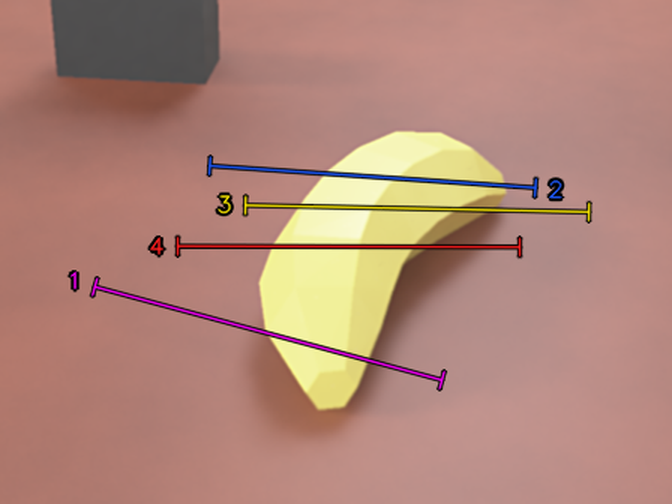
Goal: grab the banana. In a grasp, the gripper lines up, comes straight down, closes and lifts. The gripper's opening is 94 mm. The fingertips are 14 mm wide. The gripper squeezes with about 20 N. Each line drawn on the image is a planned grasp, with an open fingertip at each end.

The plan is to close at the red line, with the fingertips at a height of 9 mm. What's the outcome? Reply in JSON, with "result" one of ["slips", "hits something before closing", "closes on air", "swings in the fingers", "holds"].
{"result": "holds"}
